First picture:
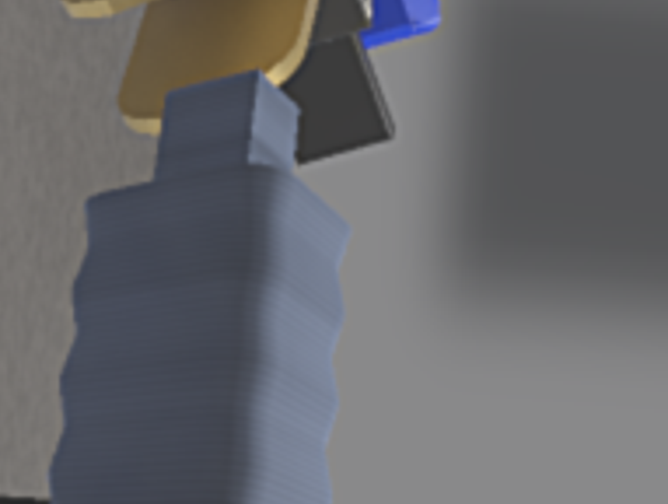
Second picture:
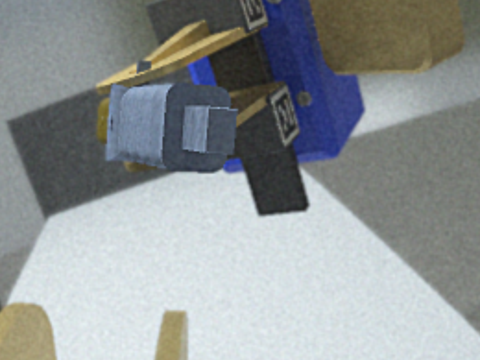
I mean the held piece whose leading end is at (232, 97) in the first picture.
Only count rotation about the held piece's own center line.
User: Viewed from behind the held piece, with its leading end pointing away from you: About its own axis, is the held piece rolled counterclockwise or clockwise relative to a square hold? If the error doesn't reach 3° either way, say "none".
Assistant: Counterclockwise
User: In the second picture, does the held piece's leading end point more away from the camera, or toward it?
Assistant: Toward
